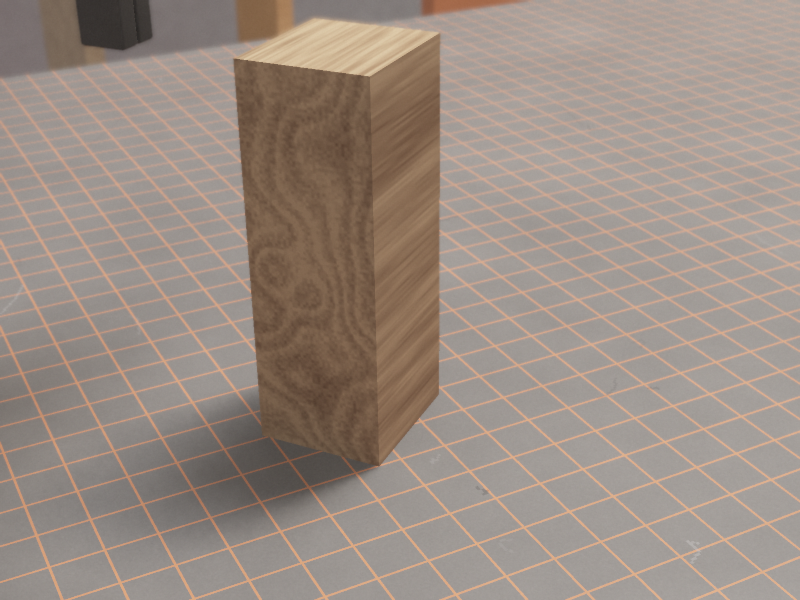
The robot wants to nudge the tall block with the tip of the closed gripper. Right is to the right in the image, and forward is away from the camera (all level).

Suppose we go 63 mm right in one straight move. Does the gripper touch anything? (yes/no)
yes
